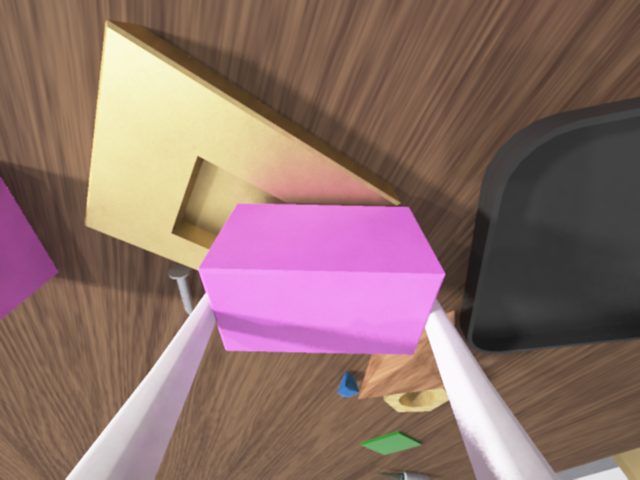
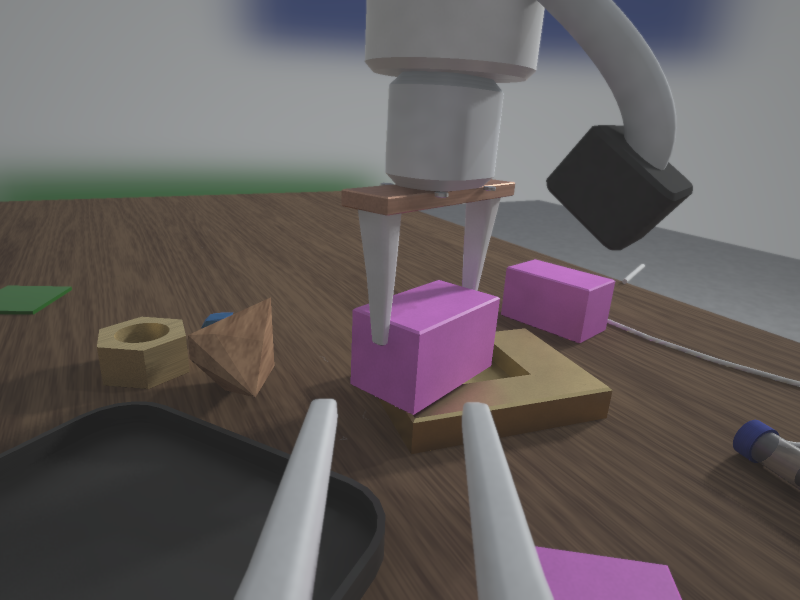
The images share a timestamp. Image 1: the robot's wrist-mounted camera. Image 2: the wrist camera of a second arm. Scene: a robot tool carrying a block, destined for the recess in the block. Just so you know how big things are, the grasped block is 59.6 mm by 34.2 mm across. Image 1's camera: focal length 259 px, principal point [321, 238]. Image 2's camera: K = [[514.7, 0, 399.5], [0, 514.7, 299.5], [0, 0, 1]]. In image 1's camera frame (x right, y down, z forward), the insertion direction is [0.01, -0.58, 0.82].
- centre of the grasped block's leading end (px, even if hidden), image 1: [322, 243]
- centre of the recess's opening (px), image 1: [261, 235]
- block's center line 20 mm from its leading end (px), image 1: [321, 279]
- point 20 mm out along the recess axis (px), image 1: [250, 270]
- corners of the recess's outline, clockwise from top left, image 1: [197, 155], [352, 237], [306, 291], [170, 233]
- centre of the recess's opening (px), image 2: [456, 364]
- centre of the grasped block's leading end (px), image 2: [424, 376]
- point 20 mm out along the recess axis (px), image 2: [459, 326]
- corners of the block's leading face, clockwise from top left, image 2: [353, 385], [432, 346], [488, 367], [413, 415]
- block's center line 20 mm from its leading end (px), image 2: [427, 335]
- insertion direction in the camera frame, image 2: [-0.05, 0.94, 0.34]
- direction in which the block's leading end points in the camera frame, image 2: [-0.06, 0.94, 0.34]
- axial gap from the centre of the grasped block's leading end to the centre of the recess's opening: 2.5 mm
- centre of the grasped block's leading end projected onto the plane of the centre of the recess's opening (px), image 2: [423, 380]
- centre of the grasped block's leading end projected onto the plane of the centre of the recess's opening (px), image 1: [322, 239]
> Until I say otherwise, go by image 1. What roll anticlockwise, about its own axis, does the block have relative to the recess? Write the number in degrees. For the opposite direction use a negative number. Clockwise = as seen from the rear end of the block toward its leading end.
+31
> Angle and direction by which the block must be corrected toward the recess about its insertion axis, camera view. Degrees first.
31° clockwise
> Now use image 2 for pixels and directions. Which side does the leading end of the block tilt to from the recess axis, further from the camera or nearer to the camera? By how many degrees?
0 degrees
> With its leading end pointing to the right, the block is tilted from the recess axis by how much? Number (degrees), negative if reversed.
-1
